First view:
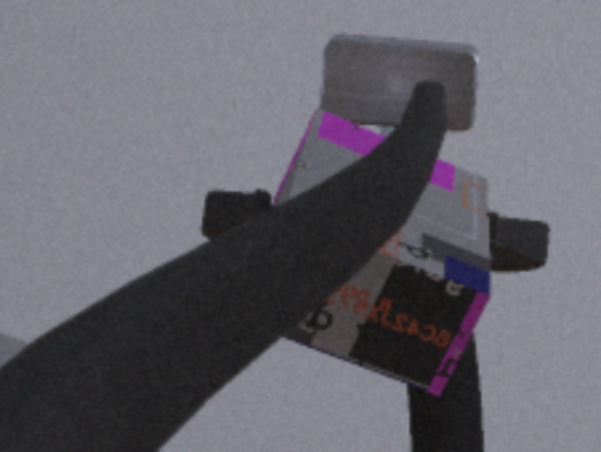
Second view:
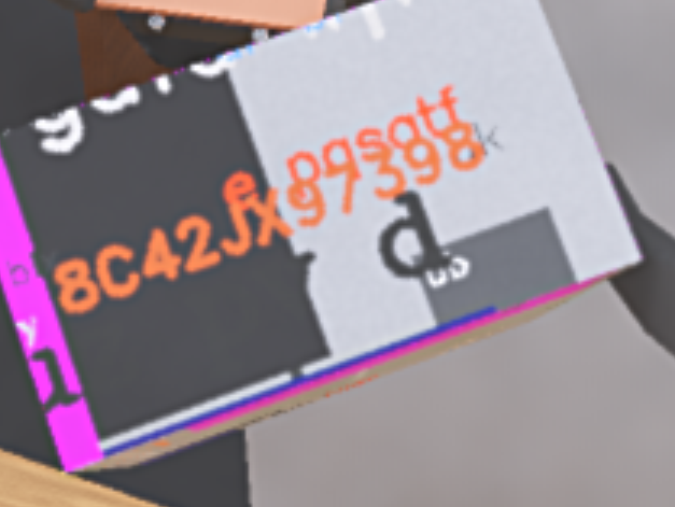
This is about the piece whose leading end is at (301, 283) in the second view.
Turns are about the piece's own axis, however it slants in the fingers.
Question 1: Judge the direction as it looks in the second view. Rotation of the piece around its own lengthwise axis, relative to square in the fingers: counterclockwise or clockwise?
Counterclockwise

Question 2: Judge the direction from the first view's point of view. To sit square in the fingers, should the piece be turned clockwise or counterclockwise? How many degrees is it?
18.1° counterclockwise

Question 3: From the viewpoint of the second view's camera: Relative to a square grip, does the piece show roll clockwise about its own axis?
No

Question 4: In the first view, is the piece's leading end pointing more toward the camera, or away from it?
Toward
